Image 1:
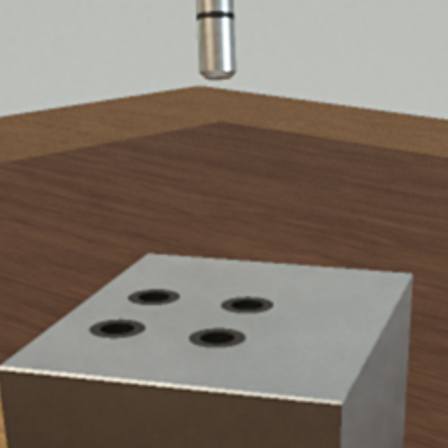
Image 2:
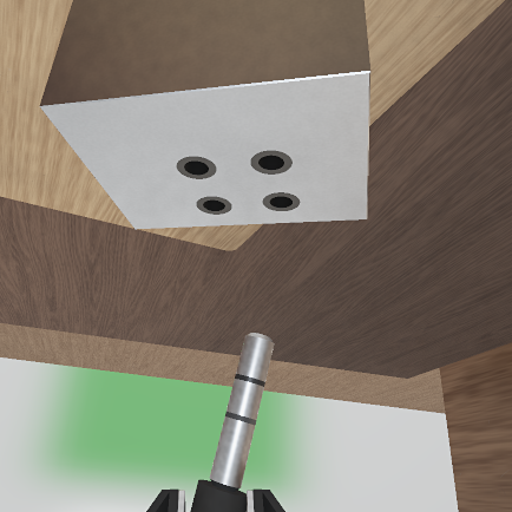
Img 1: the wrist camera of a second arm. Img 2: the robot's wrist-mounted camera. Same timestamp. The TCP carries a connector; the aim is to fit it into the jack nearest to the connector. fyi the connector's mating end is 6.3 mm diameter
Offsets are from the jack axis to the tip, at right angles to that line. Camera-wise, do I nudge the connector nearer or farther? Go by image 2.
farther
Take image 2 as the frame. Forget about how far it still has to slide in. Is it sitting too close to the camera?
Yes
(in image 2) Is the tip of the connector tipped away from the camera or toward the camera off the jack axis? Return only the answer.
toward
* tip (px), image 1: [218, 78]
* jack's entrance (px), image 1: [217, 337]
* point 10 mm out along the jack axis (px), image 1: [215, 285]
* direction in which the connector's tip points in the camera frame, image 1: [0.03, 0.96, 0.26]
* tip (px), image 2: [260, 335]
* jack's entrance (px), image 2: [271, 162]
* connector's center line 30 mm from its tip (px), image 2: [223, 488]
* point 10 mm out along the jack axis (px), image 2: [270, 195]
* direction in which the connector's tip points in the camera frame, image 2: [0.27, -0.90, 0.35]
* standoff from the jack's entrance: 0.0455 m
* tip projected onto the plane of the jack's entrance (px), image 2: [266, 160]
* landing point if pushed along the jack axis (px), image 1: [224, 336]
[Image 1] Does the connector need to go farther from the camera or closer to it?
Closer to the camera, by 0.6 mm.
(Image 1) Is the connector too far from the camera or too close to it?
Too far from the camera, by 0.6 mm.
